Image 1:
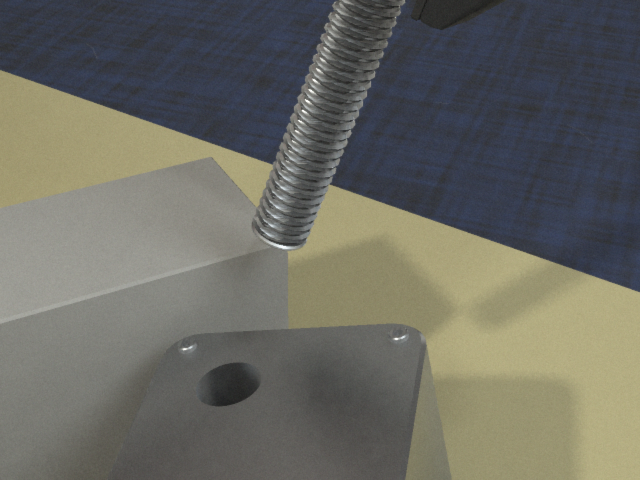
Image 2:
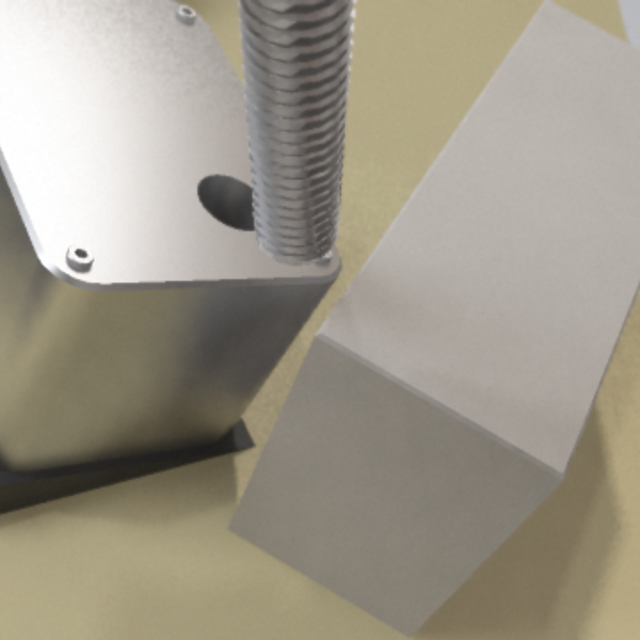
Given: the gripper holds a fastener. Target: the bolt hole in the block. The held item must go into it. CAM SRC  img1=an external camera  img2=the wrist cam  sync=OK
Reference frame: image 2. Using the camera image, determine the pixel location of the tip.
(296, 231)
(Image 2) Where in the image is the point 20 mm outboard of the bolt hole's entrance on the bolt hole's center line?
(284, 108)
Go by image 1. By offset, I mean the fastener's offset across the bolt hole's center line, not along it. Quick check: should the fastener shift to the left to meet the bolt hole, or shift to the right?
It should shift to the left.
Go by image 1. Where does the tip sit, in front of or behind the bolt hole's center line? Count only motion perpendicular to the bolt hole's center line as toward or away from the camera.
Behind
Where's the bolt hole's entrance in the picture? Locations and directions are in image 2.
(233, 202)
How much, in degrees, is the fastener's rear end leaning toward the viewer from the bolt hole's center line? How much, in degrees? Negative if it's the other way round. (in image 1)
8
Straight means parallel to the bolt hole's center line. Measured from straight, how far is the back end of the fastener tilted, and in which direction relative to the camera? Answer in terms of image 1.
8°, toward the camera
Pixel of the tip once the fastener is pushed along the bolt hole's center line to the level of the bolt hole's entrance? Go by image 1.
(296, 307)
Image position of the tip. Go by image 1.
(278, 234)
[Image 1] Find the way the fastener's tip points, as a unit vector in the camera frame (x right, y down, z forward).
[-0.33, 0.79, 0.51]
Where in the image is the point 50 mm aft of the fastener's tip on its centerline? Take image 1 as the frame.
(365, 11)
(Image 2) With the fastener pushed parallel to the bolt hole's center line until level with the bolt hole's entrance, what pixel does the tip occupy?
(244, 315)
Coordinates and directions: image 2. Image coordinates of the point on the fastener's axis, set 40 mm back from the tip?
(296, 15)
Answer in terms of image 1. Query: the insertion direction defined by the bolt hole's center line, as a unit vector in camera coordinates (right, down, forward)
[0.19, 0.83, 0.52]
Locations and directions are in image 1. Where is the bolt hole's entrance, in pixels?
(228, 383)
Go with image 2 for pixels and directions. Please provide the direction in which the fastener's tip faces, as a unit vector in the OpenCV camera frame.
[0.00, 0.37, 0.93]
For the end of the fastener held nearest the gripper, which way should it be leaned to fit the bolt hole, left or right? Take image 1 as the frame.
left
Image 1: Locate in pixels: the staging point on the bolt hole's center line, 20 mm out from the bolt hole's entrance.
(203, 300)
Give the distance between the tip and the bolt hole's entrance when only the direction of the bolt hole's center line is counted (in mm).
18 mm
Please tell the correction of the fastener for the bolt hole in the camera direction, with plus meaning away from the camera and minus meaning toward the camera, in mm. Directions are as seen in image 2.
+23 mm
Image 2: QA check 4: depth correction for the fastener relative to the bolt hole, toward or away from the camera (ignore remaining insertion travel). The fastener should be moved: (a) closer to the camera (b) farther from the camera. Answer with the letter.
b
